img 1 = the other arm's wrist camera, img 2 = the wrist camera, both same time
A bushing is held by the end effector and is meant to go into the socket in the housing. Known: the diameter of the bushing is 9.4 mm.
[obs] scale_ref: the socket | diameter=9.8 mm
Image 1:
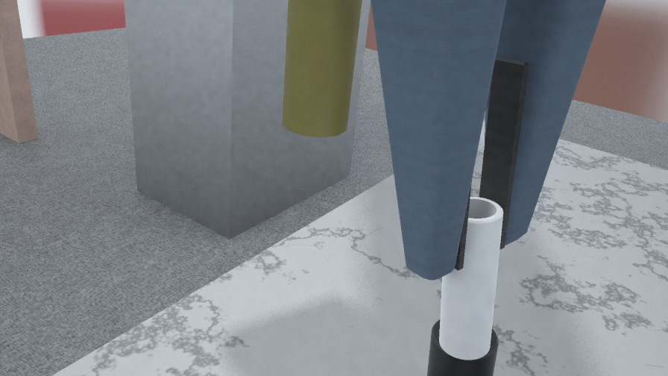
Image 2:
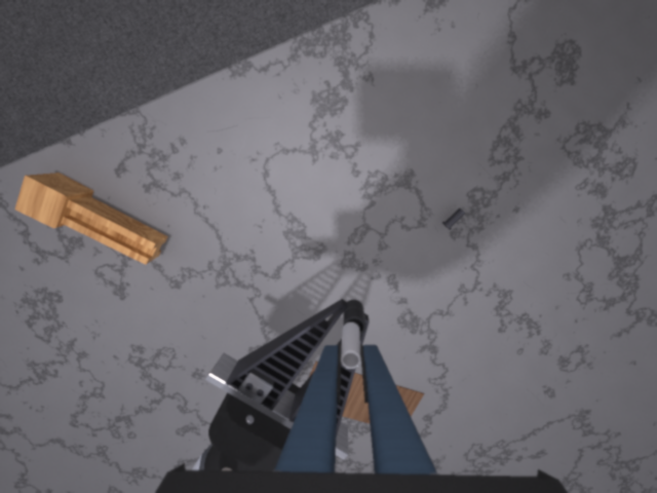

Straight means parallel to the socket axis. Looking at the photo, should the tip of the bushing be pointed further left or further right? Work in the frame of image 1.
It should be pointed further left.
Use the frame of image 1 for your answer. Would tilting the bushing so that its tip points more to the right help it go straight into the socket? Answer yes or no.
no
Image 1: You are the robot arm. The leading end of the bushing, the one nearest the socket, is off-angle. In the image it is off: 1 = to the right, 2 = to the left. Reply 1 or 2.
1
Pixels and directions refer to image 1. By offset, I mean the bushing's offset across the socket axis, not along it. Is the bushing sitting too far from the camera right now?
No
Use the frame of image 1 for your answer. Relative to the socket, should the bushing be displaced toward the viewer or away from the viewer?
Away from the viewer
